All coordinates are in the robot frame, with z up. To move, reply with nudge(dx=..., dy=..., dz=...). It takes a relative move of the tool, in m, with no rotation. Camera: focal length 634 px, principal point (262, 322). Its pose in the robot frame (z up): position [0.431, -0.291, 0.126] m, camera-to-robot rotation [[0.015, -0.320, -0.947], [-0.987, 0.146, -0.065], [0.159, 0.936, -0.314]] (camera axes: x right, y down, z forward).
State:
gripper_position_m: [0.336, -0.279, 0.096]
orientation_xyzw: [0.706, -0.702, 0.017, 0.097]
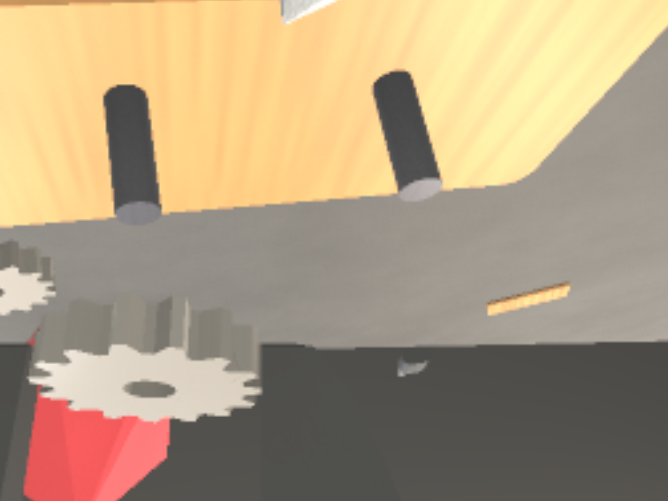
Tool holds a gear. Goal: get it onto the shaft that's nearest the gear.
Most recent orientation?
[0.706, -0.702, 0.017, 0.097]
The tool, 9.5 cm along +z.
nudge(dx=0.000, dy=0.000, dz=0.095)
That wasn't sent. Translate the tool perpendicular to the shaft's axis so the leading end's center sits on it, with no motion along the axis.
nudge(dx=0.000, dy=0.000, dz=0.000)
